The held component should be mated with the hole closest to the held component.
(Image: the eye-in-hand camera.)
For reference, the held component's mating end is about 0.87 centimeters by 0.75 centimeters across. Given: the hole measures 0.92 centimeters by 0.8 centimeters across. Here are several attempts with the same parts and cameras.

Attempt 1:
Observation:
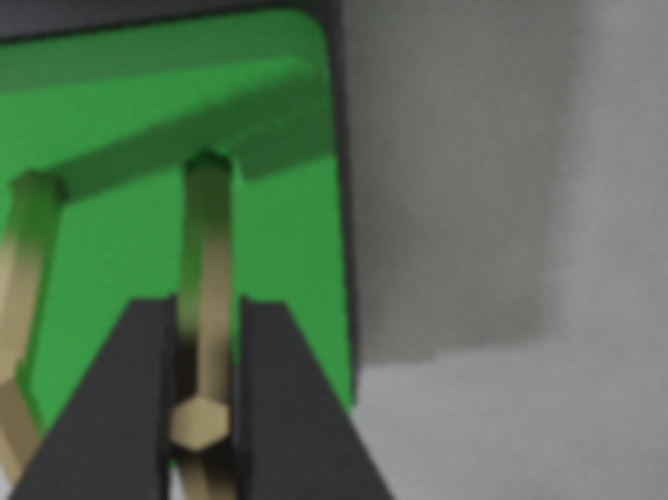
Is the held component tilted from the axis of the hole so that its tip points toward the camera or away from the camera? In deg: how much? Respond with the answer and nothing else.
0°
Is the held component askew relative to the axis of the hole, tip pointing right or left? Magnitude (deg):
0°
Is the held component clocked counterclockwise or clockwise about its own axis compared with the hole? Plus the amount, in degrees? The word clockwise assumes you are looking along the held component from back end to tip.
0°
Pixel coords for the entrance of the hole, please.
(210, 174)
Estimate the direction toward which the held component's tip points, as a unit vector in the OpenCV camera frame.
[0.02, -0.74, 0.67]

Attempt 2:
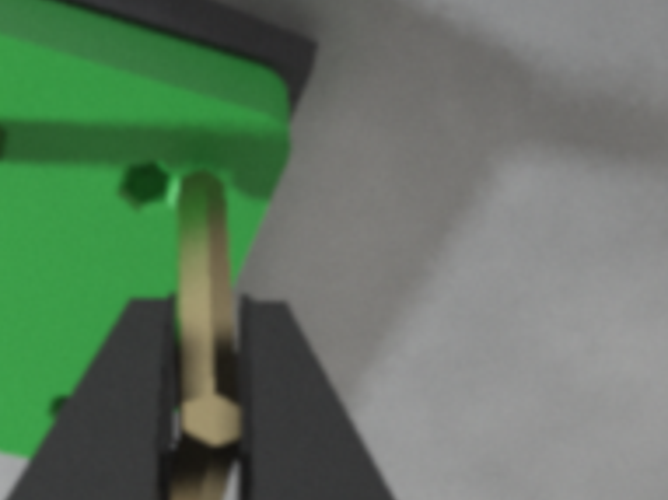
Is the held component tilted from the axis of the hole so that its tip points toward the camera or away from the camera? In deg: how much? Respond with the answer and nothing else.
0°
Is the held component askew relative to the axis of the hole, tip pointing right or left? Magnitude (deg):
left, 2°
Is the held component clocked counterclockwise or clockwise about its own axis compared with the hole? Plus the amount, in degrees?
counterclockwise, 8°
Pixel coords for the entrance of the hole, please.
(148, 187)
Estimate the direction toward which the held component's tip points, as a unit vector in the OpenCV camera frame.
[-0.02, -0.72, 0.69]

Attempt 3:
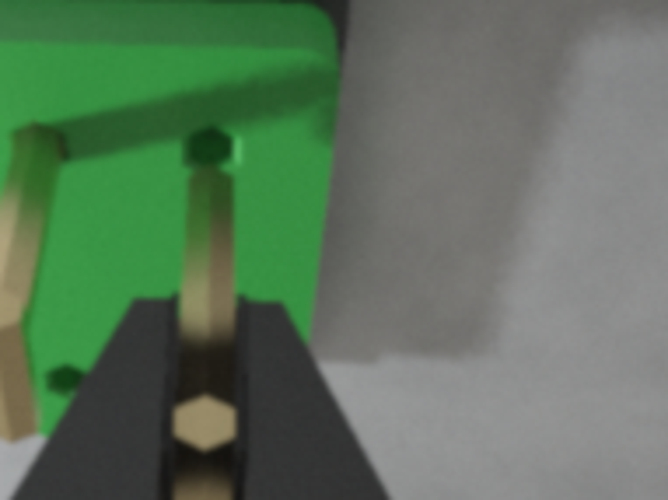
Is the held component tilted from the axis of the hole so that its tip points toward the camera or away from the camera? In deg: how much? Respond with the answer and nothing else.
0°
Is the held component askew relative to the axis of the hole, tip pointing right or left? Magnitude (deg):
0°
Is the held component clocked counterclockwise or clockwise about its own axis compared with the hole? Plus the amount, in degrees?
0°
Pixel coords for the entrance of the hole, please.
(211, 151)
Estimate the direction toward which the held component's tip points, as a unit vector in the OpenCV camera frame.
[0.02, -0.74, 0.67]

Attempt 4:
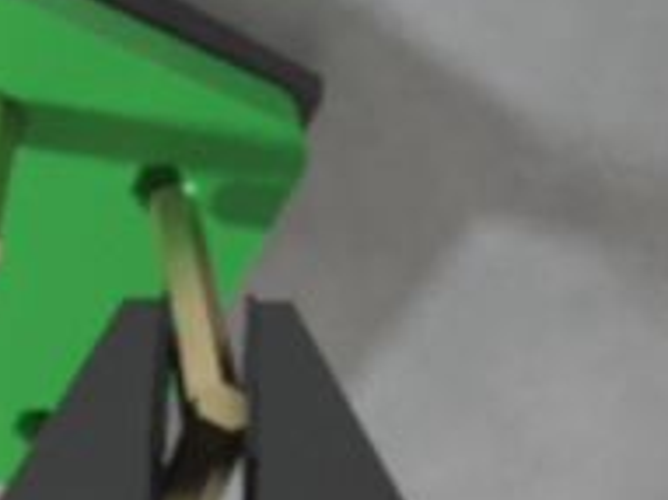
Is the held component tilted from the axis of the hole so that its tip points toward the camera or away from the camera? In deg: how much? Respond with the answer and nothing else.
toward, 2°
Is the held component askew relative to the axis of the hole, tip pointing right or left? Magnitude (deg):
left, 4°
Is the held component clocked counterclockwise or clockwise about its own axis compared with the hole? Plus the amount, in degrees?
counterclockwise, 10°
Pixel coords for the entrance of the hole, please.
(161, 189)
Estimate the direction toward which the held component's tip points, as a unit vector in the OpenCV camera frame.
[-0.12, -0.66, 0.74]

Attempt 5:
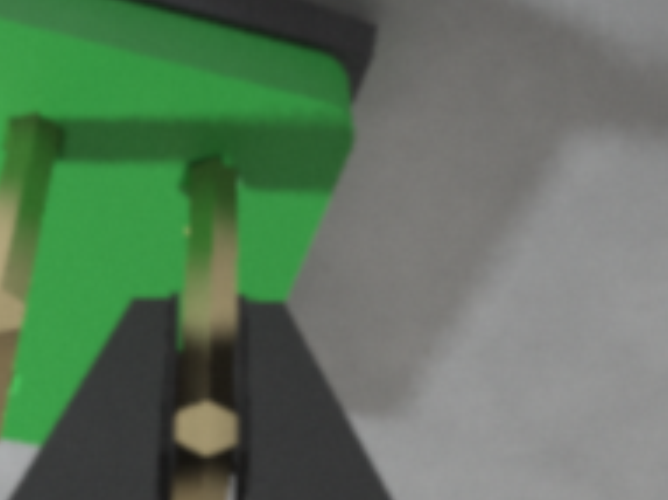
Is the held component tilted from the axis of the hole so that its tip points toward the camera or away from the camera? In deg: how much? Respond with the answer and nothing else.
toward, 3°
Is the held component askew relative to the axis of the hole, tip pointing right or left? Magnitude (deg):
right, 1°
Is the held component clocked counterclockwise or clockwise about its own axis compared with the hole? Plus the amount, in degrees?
counterclockwise, 11°
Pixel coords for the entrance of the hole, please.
(209, 181)
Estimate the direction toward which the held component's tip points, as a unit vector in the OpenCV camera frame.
[0.03, -0.77, 0.64]

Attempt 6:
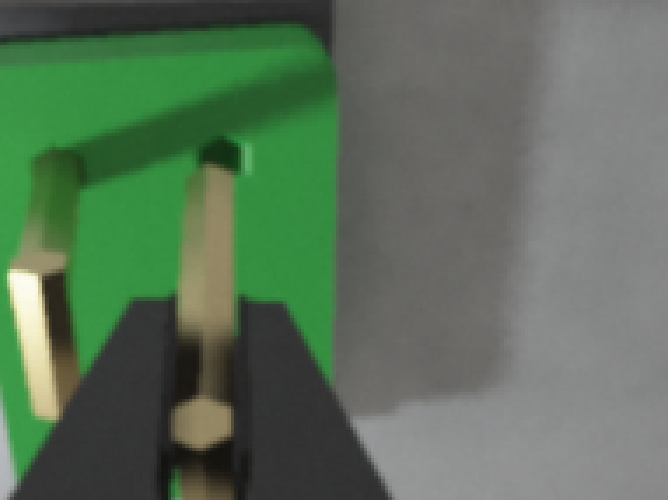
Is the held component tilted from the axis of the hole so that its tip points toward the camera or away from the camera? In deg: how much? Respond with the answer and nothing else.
toward, 13°
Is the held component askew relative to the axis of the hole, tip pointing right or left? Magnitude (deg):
right, 8°
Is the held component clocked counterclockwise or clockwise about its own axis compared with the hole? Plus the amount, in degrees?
counterclockwise, 2°
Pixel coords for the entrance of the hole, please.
(222, 162)
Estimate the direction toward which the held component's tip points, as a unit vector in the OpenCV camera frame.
[0.02, -0.74, 0.67]

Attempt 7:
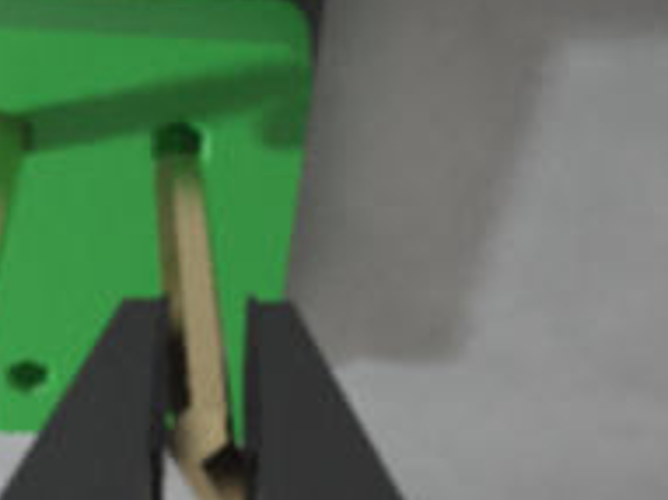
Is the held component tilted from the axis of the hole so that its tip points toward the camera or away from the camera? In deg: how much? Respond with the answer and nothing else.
toward, 5°
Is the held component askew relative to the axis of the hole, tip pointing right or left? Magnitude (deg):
left, 6°
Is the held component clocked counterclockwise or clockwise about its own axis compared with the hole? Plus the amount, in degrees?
counterclockwise, 21°
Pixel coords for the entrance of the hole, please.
(179, 146)
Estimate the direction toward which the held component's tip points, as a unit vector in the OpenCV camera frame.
[-0.08, -0.79, 0.60]

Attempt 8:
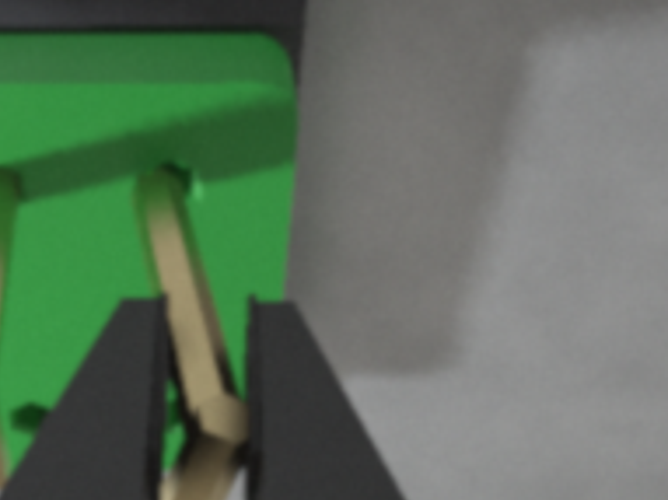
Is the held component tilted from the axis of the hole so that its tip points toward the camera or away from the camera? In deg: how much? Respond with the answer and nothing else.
away, 1°
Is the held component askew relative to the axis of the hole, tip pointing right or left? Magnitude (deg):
left, 8°
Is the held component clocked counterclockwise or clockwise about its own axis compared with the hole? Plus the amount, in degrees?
clockwise, 17°
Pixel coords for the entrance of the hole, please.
(171, 187)
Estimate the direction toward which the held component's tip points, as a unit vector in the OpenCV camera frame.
[-0.18, -0.72, 0.67]
